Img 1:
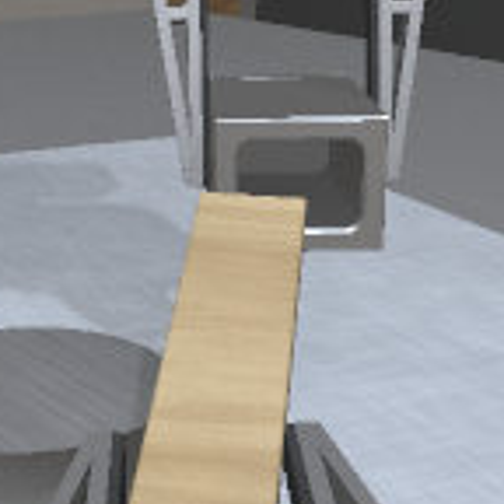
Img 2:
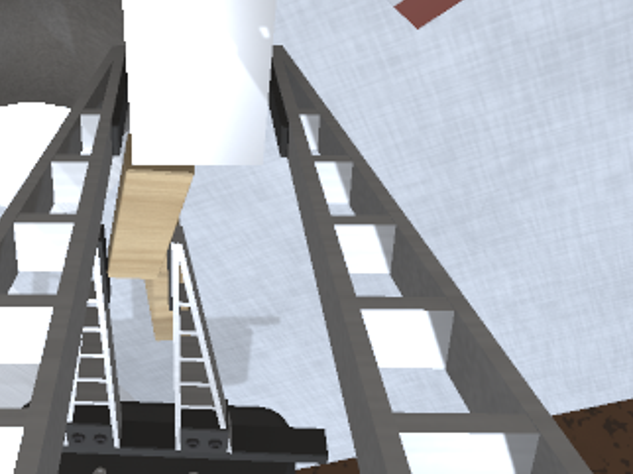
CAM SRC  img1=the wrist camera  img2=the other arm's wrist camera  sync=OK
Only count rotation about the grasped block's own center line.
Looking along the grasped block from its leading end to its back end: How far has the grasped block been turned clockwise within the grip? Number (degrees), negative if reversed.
-3

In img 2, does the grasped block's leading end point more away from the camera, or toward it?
toward

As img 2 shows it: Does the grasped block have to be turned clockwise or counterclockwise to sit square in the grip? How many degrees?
3° clockwise

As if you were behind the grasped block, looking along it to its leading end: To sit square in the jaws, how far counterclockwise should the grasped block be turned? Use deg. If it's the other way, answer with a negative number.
3

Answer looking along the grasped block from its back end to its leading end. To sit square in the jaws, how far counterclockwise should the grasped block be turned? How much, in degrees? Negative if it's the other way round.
3
